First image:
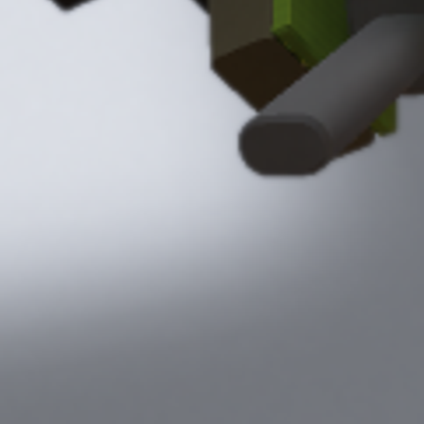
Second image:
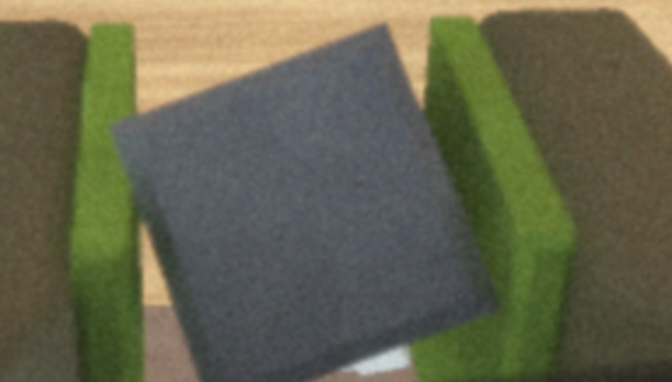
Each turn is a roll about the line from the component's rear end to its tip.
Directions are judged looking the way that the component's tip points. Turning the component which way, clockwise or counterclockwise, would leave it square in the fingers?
Clockwise

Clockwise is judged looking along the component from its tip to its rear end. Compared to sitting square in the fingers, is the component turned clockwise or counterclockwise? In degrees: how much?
Clockwise, 18.9°

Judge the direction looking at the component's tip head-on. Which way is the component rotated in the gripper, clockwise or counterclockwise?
Clockwise
